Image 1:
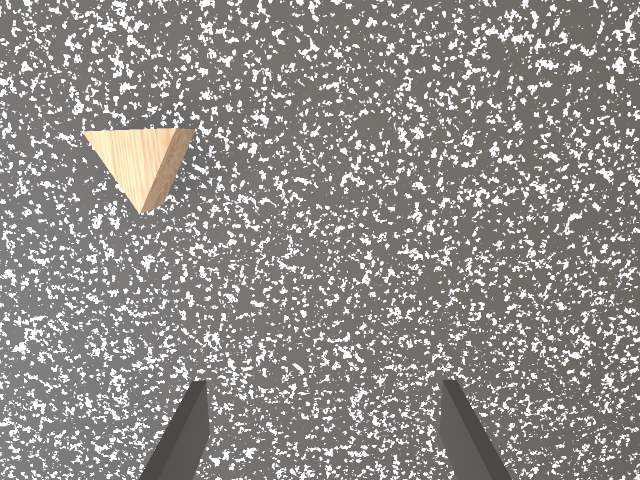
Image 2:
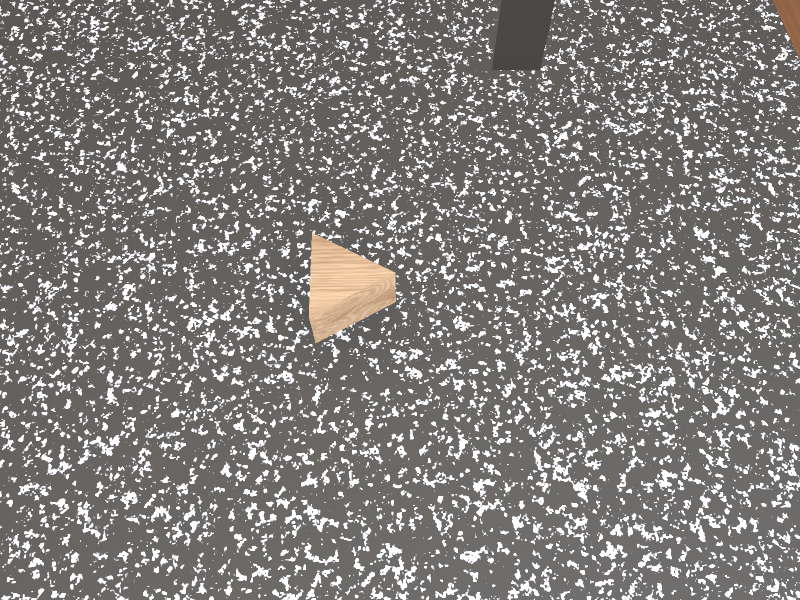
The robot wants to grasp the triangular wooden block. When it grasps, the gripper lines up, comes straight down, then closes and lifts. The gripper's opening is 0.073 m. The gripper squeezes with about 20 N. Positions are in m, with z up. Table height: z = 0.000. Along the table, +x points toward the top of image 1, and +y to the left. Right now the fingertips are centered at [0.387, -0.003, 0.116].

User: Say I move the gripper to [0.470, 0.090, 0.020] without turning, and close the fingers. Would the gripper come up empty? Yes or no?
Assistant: No
